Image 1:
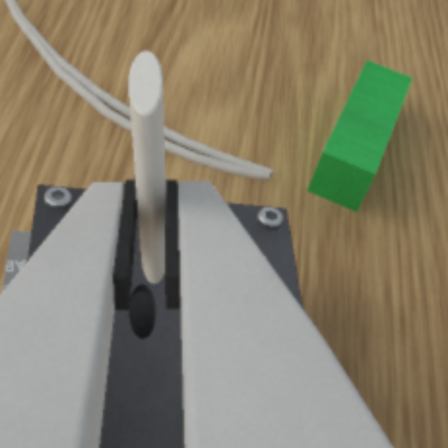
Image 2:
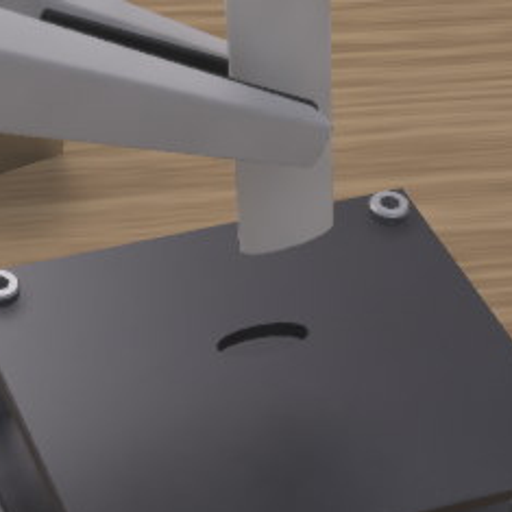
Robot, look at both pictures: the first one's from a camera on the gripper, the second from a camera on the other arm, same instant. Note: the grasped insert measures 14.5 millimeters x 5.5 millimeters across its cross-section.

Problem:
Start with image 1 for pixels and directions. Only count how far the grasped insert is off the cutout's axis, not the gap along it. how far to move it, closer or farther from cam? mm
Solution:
closer, 0.8 mm
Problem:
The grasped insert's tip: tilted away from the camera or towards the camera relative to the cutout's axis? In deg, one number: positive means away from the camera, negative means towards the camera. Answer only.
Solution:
+9
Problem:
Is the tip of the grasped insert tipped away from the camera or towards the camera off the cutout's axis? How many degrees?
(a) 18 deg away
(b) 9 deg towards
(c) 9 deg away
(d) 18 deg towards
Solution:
c
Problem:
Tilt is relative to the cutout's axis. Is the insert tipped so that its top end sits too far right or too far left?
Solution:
left
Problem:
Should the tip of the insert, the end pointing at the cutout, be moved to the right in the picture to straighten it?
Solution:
No
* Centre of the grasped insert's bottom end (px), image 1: (154, 254)
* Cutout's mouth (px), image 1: (142, 310)
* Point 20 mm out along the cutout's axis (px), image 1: (155, 255)
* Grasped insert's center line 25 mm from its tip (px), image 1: (150, 183)
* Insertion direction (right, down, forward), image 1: [-0.17, 0.68, 0.71]
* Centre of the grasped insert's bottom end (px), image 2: (286, 238)
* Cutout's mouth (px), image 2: (262, 339)
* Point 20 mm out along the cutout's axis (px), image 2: (282, 235)
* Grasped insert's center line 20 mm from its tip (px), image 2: (282, 112)
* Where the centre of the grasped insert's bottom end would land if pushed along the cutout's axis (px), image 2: (267, 338)
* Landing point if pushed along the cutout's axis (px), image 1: (142, 308)
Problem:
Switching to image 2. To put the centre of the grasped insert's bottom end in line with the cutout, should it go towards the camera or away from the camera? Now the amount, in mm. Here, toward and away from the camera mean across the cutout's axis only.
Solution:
0.4 mm towards
